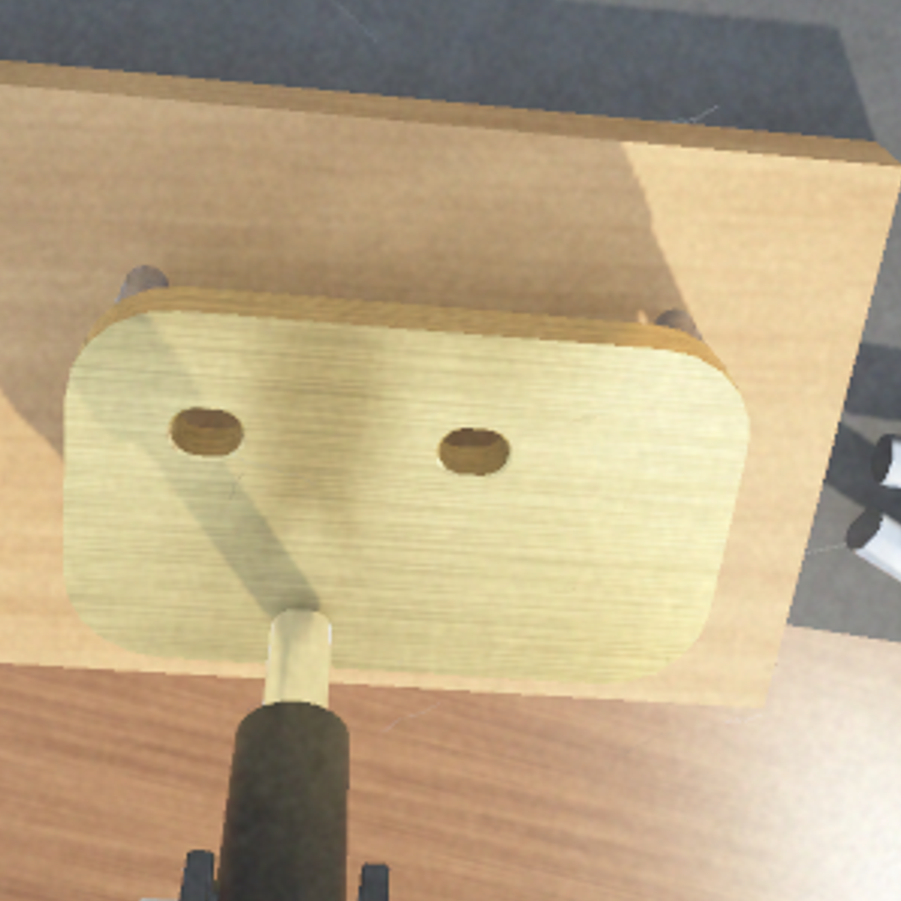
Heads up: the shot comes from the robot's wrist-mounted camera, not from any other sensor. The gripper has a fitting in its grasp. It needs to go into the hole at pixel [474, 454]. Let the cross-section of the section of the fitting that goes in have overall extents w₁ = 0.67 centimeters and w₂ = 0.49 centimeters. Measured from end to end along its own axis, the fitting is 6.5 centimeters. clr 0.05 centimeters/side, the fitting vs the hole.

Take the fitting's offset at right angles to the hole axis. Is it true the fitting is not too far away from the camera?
No

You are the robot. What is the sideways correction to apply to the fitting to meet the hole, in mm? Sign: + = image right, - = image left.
+19 mm
